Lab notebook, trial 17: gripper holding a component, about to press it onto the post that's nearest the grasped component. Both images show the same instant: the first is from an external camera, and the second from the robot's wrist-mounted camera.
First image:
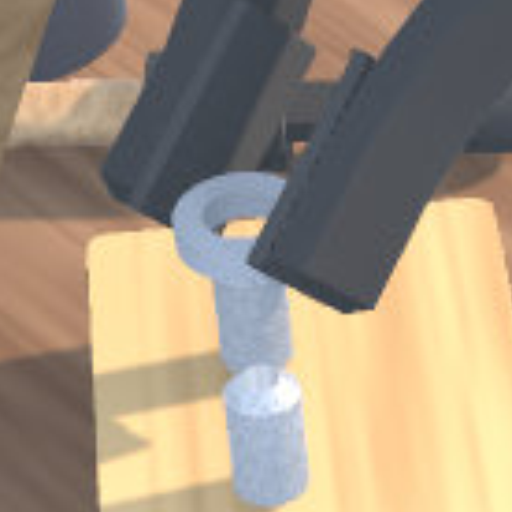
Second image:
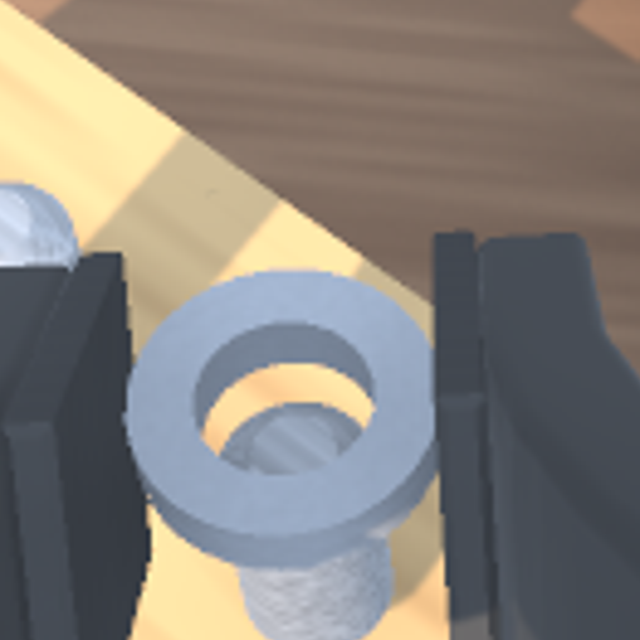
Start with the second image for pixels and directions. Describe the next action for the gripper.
It's lined up and straight, so slide it straight on.
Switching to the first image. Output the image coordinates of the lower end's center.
(245,241)
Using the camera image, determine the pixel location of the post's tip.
(246,251)
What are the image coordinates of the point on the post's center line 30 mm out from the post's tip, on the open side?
(223,38)
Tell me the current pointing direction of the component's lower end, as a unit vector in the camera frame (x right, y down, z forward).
[-0.07, 0.77, 0.64]
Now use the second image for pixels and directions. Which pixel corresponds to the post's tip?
(293,451)
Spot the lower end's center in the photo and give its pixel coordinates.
(291,437)
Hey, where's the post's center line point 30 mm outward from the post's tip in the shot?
(230,104)
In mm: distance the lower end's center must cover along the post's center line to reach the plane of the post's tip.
1 mm
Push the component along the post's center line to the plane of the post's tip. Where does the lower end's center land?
(293,451)
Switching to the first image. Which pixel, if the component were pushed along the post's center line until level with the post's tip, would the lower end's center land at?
(246,251)
